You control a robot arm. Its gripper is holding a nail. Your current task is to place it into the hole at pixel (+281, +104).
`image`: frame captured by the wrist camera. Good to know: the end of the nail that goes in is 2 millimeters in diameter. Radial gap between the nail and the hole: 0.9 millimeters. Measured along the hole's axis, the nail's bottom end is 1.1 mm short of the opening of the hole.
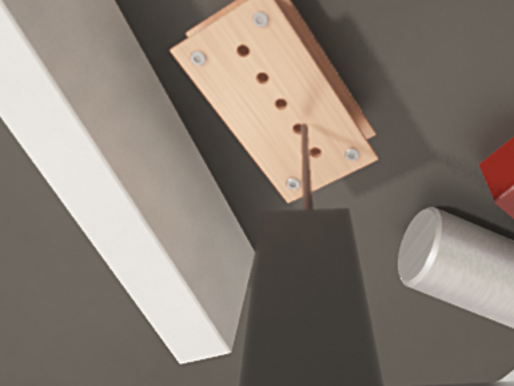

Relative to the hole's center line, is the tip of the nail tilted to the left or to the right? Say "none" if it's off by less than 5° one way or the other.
none

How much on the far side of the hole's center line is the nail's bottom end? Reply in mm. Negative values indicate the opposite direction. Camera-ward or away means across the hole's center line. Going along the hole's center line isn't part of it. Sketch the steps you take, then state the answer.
Tip at [304, 123], hole at [281, 104]
Gap along the axis ≈ 1.1 mm
Pushed straight in, it lands at [304, 121]
Its miss has a component of 11.7 px further from the camera
Scale that way ≈ 3.19 px/mm
Offset = 11.7 / 3.19 = 3.7 mm
Final answer: +3.7

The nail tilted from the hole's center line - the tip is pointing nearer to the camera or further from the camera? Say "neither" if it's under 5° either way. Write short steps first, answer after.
Tip at [304, 123]
30 mm back along its center line: [306, 170]
If it were straight, that would be at [294, 184]
The difference has a component of 15.3 px nearer to the camera
At about 3.7 px/mm, that's 15.3 / 3.7 = 4.1 mm
Its tail end leans asin(4.1 / 30) = 8° that way, so its tip points further from the camera
Final answer: Further
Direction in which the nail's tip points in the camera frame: [-0.03, -0.34, 0.94]
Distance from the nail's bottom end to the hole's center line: 8.3 mm
